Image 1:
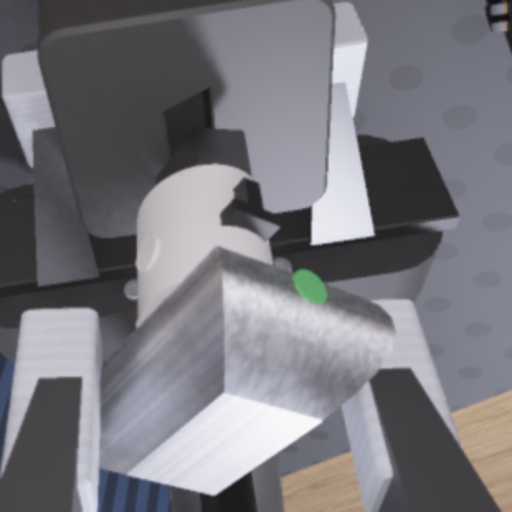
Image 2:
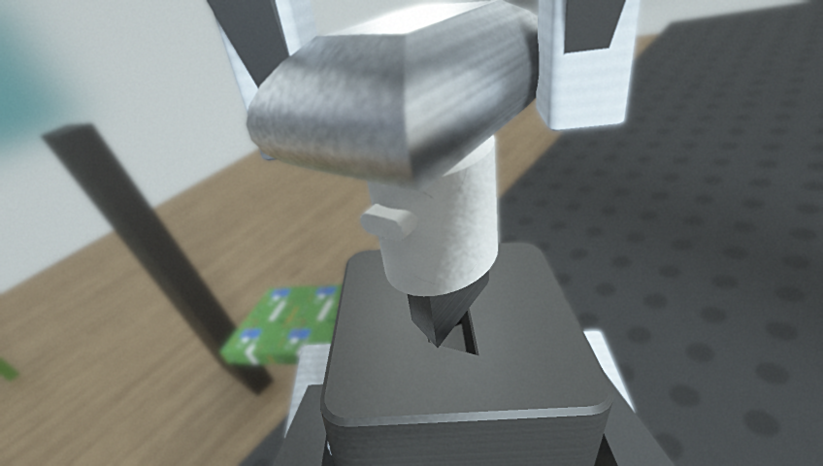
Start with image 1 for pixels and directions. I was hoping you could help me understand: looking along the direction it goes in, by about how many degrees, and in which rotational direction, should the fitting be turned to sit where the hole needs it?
36° counterclockwise
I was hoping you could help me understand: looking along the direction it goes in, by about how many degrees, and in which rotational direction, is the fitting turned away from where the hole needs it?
36° clockwise
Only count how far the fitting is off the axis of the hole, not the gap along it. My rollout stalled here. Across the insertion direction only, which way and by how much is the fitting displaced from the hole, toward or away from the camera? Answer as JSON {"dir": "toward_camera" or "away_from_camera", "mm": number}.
{"dir": "away_from_camera", "mm": 1.6}
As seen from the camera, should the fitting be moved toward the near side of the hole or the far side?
near
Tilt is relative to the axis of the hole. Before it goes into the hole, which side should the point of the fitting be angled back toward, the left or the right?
It should be angled back toward the left.
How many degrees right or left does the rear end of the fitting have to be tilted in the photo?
5° right.
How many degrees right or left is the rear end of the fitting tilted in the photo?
5° left.
